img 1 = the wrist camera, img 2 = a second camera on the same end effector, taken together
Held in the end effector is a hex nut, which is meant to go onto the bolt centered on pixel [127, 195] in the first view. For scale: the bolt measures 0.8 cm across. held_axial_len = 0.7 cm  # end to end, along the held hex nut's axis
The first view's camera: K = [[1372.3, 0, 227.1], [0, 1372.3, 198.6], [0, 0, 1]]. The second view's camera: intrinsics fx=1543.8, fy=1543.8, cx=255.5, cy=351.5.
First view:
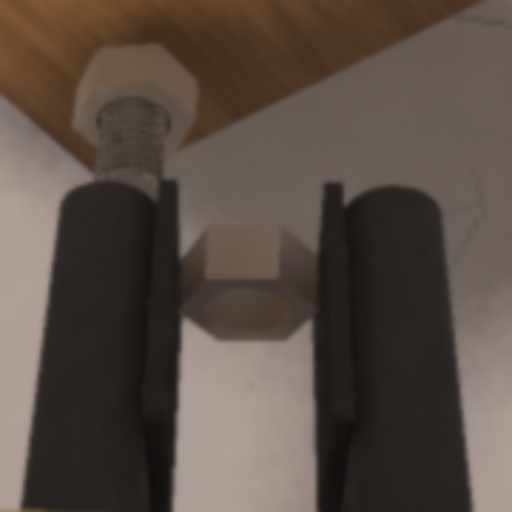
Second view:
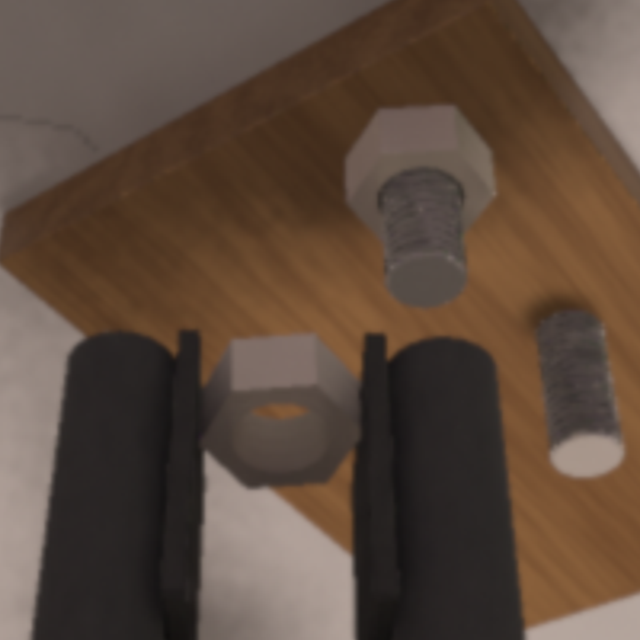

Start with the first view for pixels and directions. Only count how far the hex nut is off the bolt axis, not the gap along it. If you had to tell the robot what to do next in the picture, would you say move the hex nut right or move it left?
I'd say move it left.

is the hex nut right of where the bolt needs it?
yes

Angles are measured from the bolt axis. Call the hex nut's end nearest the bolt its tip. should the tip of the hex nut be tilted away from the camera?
yes

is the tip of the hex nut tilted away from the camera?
no

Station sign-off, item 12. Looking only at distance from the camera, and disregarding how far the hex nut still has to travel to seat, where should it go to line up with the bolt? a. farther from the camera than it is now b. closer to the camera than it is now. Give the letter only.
a

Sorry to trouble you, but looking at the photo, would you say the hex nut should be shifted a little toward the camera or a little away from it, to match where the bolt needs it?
away
